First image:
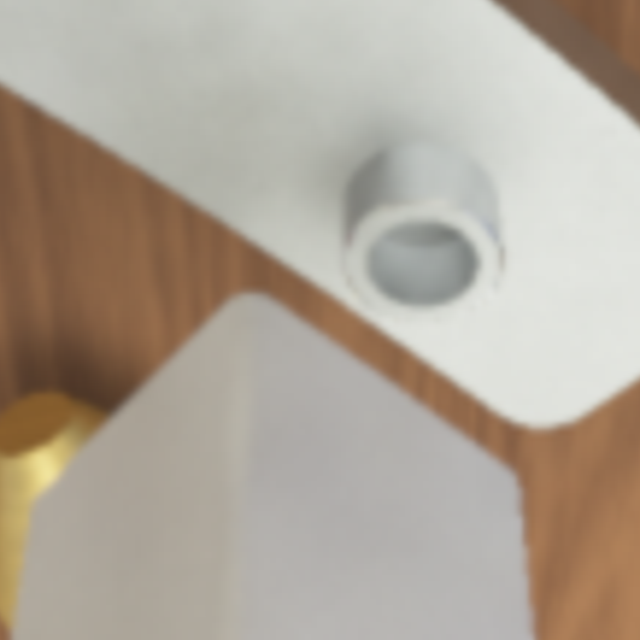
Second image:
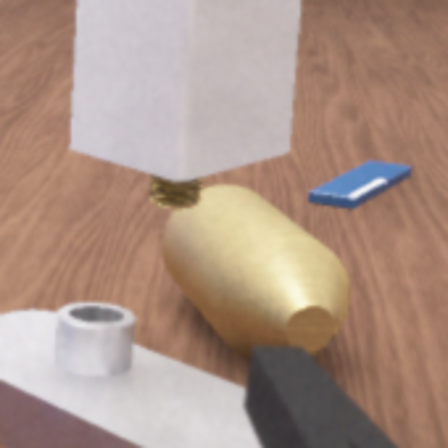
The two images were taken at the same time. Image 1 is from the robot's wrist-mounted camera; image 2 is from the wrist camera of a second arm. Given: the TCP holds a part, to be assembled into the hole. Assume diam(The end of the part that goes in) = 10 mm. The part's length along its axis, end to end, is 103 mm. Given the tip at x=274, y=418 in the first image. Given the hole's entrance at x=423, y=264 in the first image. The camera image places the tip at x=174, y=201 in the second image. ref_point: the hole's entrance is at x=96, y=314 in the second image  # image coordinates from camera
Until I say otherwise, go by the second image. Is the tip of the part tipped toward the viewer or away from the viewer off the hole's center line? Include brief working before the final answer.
If it were straight, the part would be seen about 77° from end-on
It's seen about 72° from end-on
Its tail end leans 77 - 72 = 5° toward the viewer, so its tip points away from the viewer
So: away
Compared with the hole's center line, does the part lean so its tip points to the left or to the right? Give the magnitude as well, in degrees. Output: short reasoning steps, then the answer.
Tip at x=174, y=201
30 mm back along its center line: x=184, y=45
If it were straight, that would be at x=189, y=43
The difference has a component of 4.7 px to the left
At about 5.6 px/mm, that's 4.7 / 5.6 = 0.8 mm
Its tail end leans asin(0.8 / 30) = 2° that way, so its tip points to the right
So: right, 2°
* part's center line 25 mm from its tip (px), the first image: x=268, y=618
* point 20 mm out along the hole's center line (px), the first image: x=427, y=397
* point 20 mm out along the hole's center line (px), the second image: x=103, y=218
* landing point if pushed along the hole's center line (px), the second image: x=163, y=322
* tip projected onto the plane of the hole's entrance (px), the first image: x=284, y=251
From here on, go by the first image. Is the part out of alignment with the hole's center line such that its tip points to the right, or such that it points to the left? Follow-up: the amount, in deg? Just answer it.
left, 1°
